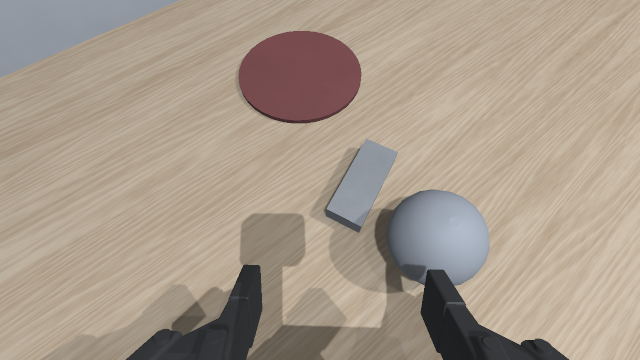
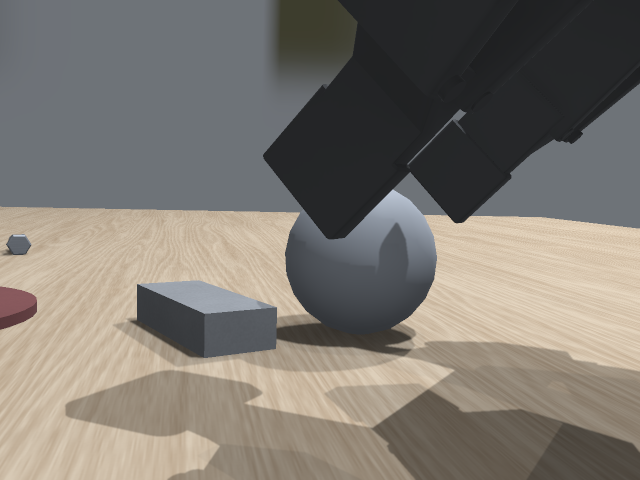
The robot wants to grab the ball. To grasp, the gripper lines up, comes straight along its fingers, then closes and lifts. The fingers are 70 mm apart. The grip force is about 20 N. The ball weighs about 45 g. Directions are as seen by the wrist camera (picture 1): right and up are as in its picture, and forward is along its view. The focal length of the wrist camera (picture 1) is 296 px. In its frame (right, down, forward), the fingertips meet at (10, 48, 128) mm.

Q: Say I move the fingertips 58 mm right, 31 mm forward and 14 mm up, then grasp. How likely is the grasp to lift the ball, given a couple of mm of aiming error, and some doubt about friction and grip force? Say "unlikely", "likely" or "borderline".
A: likely
